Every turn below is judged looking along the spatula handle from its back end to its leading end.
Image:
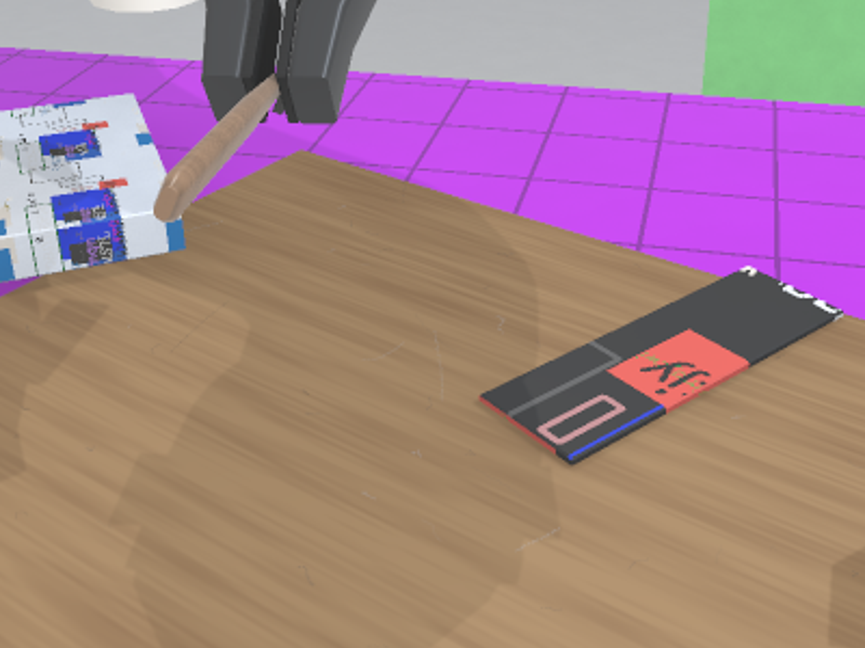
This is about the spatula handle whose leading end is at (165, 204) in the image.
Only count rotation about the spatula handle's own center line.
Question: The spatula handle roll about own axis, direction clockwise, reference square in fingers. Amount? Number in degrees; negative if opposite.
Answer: -25
